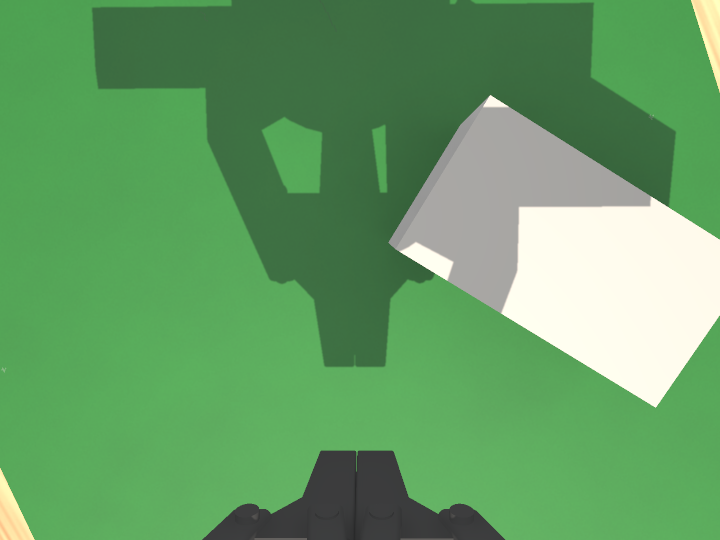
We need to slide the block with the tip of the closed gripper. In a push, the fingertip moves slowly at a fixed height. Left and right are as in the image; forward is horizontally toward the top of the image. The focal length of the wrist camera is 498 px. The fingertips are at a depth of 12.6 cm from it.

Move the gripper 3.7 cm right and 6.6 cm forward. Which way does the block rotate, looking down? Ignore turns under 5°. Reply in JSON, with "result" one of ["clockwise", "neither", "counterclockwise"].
{"result": "clockwise"}

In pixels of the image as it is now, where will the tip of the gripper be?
[511, 220]

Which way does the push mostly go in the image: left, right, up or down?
up
